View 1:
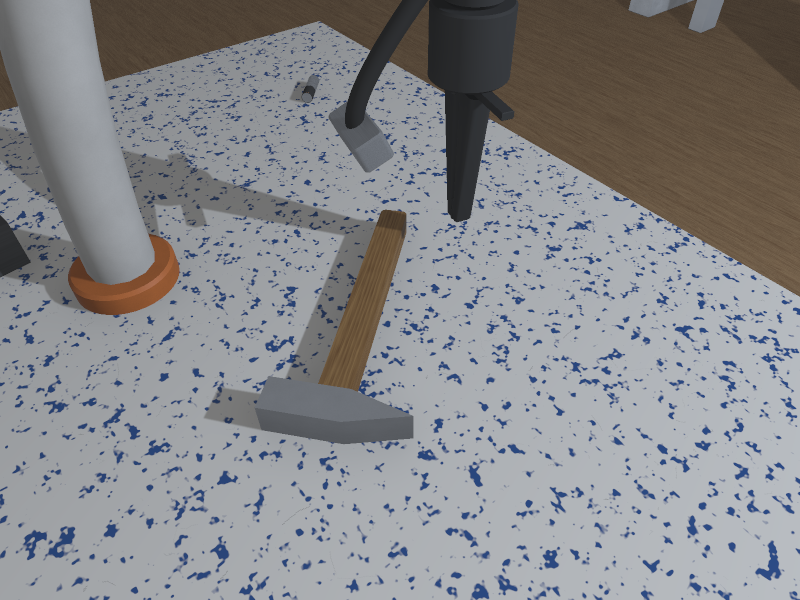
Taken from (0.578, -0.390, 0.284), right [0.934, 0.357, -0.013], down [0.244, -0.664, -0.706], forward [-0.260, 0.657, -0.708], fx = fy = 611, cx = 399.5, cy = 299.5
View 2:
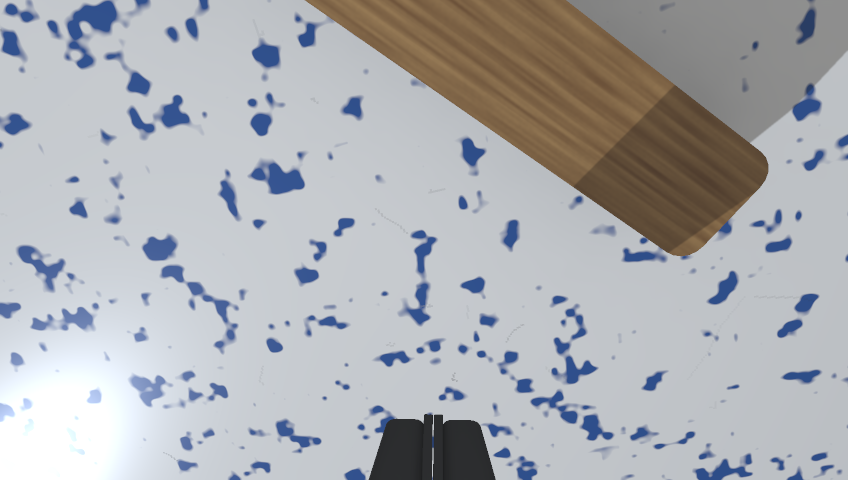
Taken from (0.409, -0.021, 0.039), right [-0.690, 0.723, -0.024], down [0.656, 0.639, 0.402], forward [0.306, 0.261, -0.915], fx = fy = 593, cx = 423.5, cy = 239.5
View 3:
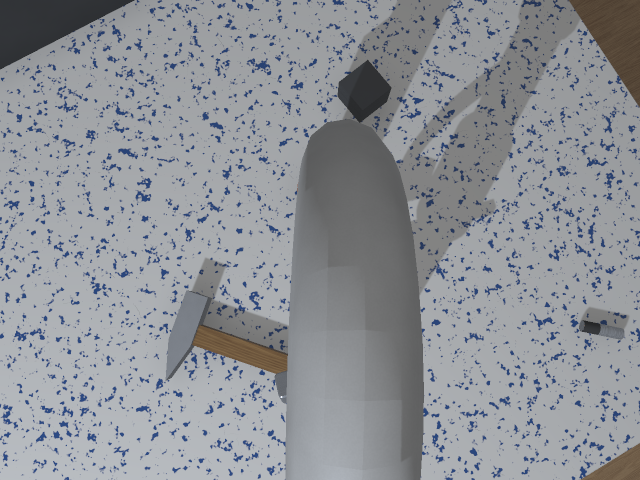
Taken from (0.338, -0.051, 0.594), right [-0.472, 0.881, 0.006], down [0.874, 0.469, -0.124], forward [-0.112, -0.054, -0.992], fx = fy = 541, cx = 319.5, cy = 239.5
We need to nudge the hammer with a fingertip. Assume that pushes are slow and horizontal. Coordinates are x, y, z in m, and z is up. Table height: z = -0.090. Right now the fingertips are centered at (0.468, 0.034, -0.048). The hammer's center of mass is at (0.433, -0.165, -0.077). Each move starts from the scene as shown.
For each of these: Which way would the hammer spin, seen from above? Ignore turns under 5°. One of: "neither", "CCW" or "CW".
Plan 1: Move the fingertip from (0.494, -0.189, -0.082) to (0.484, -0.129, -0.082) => CCW
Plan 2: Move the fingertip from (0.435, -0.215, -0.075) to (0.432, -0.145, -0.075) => neither
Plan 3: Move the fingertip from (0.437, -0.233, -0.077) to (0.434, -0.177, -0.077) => neither
